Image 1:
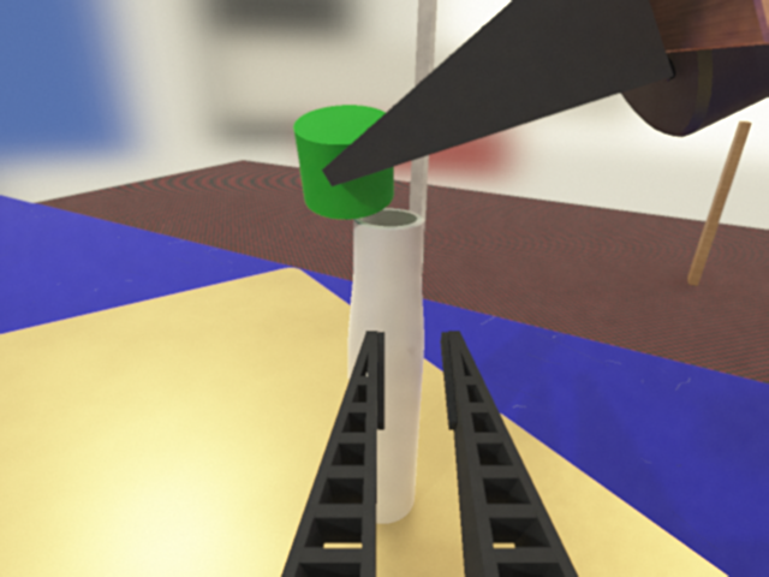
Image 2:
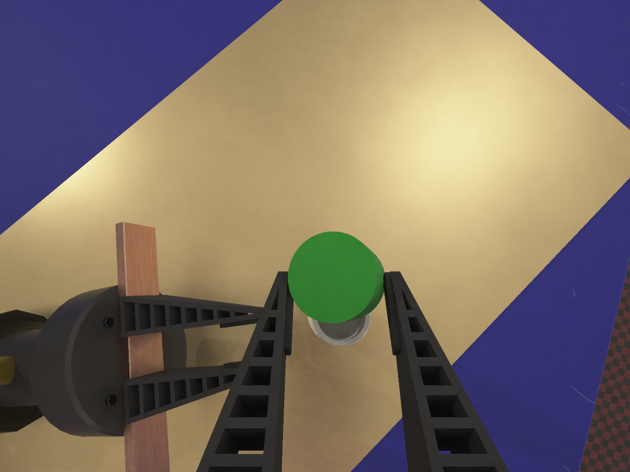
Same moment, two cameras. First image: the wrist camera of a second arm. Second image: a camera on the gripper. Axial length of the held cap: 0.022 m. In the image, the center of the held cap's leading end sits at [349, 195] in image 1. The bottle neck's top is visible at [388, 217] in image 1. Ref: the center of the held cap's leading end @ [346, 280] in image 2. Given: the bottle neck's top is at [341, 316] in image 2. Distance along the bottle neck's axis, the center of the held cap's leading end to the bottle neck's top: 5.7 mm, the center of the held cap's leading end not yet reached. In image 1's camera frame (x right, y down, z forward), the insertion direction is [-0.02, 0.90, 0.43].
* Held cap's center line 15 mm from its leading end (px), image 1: [345, 148]
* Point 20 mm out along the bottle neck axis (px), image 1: [390, 149]
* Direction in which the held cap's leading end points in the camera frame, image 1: [0.02, 0.75, 0.66]
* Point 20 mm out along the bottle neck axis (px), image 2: [345, 318]
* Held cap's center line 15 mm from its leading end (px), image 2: [336, 277]
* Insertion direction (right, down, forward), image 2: [0.00, 0.17, 0.99]
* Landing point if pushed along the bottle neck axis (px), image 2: [345, 281]
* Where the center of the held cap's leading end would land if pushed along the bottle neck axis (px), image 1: [349, 214]

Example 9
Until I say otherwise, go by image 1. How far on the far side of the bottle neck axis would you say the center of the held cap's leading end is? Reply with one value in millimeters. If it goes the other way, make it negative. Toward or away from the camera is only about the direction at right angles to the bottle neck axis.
3.6

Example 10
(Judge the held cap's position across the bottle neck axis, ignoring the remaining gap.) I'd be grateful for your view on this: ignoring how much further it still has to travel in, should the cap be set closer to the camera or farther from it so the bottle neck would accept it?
closer

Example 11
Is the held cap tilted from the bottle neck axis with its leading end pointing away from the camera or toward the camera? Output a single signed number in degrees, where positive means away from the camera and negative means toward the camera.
16

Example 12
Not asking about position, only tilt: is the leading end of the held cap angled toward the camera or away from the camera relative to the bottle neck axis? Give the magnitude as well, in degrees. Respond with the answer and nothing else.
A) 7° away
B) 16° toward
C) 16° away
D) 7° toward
C

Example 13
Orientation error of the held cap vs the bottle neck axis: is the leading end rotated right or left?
Right
